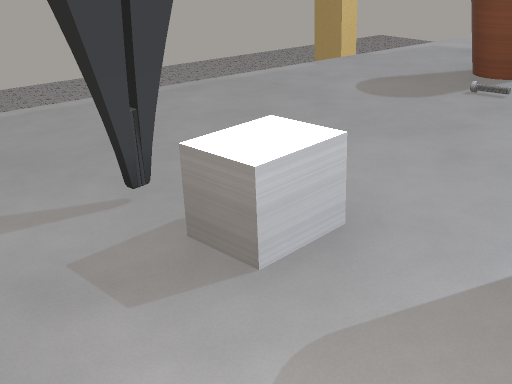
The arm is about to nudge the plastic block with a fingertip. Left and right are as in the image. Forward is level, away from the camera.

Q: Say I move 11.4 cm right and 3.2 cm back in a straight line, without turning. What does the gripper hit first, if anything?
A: The plastic block
